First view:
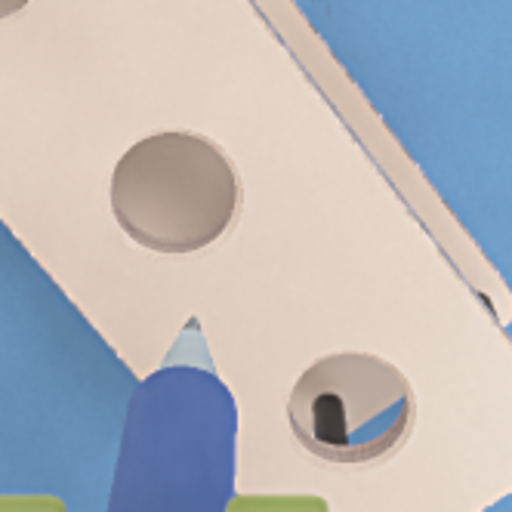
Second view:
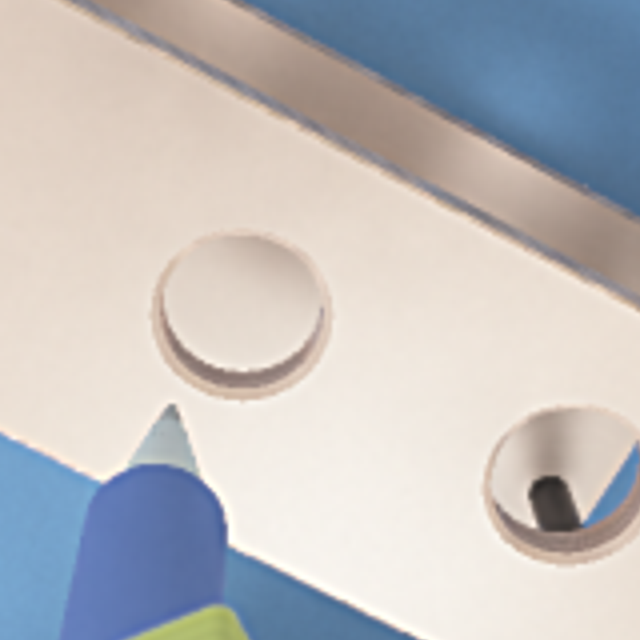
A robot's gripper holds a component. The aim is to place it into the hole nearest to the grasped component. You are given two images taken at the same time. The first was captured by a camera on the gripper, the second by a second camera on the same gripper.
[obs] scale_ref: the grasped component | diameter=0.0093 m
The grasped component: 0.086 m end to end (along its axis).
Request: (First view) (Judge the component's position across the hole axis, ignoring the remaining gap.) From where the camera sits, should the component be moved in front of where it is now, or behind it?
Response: in front

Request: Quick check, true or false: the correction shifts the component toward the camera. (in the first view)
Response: True

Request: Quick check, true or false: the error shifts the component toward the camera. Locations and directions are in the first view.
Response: False

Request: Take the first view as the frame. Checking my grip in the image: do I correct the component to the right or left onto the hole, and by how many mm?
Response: Left, 4 mm

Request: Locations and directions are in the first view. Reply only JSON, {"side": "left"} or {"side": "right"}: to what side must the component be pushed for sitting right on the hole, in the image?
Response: {"side": "left"}

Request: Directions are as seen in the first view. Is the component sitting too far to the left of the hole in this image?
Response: No
